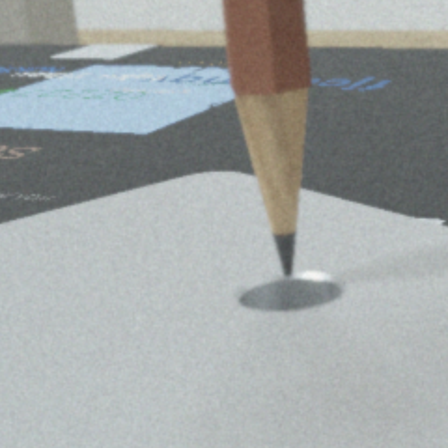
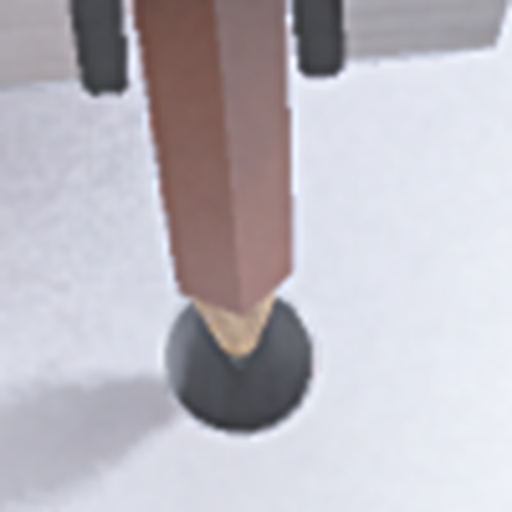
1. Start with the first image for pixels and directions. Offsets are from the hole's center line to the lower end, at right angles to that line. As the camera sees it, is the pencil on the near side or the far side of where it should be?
the far side

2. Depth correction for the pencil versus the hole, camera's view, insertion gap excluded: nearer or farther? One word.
nearer

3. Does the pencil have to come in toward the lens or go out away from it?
in
